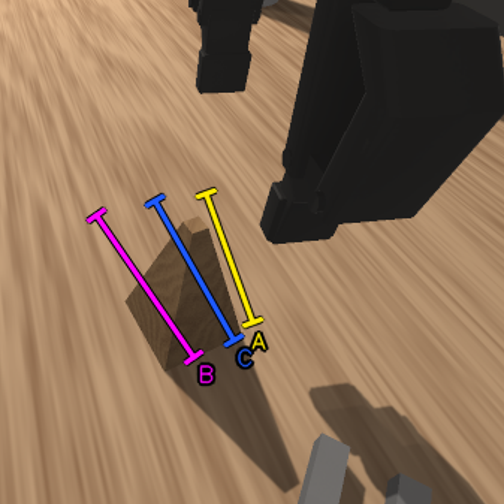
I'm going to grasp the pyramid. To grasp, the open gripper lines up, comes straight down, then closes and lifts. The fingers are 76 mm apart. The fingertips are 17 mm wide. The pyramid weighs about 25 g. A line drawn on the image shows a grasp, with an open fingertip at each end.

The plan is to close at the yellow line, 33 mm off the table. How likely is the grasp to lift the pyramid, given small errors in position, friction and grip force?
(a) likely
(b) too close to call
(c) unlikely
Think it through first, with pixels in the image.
Open fingertips: (206, 193) and (252, 322)
Way in: clear.
The fingers overlap it by 9 mm from their tips.
They meet a corner or a slope.
That's too steep for friction to hold.
Answer: c
